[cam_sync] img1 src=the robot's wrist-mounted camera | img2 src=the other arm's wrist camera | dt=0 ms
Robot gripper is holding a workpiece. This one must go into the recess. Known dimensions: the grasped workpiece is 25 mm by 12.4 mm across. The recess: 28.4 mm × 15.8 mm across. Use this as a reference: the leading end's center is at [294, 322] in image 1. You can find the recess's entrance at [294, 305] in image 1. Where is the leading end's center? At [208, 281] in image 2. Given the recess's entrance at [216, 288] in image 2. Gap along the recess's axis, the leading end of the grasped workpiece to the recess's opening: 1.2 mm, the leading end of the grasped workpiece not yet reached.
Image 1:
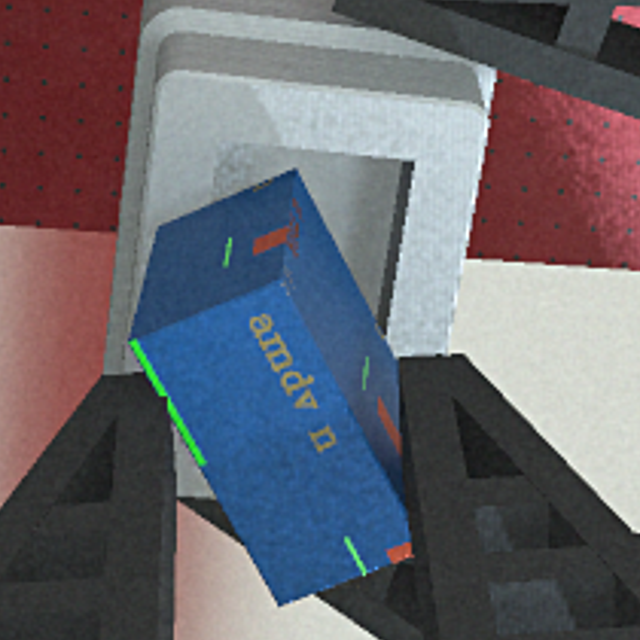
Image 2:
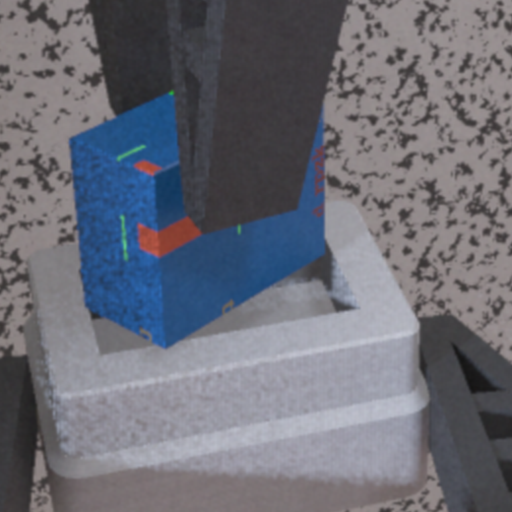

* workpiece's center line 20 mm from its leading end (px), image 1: [280, 446]
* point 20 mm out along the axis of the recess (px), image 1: [301, 434]
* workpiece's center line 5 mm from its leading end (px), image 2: [206, 241]
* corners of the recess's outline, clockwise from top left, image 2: [78, 269], [320, 228], [360, 308], [100, 355]
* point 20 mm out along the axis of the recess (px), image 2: [208, 133]
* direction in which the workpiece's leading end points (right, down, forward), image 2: [0.02, 0.88, 0.47]
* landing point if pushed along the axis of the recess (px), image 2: [208, 290]
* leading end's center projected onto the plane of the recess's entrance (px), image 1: [294, 315]
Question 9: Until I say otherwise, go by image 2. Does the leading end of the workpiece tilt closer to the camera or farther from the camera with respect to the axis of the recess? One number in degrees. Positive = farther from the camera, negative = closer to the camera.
-5
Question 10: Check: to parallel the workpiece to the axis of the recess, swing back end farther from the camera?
no
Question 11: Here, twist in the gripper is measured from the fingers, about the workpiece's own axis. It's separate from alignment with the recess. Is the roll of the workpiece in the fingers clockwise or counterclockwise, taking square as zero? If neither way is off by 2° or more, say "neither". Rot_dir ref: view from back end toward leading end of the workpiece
counterclockwise
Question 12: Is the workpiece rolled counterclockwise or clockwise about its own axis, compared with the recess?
counterclockwise
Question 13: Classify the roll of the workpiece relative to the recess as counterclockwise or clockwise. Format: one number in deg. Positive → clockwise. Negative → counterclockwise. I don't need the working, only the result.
-33
